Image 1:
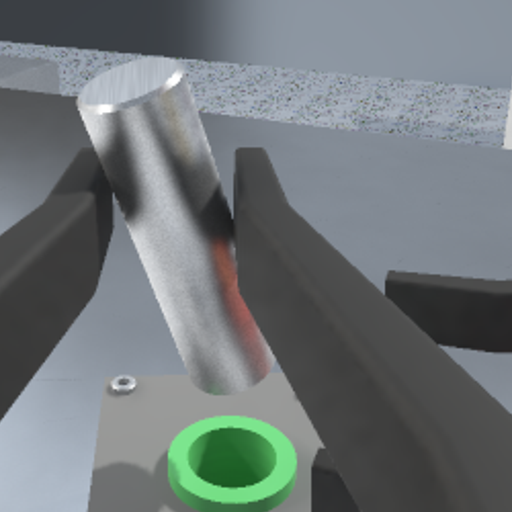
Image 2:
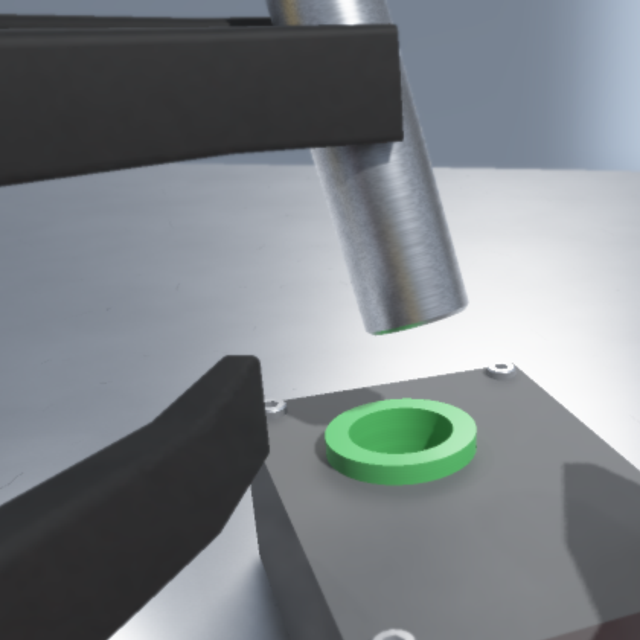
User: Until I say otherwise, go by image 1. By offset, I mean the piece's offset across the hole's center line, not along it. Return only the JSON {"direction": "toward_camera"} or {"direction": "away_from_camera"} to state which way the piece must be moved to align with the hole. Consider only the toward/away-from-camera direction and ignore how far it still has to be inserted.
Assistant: {"direction": "toward_camera"}
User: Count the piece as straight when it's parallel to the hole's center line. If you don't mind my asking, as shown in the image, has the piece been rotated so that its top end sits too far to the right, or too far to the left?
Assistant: Its top end sits 16° too far to the left.
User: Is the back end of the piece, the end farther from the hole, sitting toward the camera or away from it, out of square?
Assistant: Toward the camera
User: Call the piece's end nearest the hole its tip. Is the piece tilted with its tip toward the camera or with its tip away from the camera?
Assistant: It's tilted 11° with its tip away from the camera.
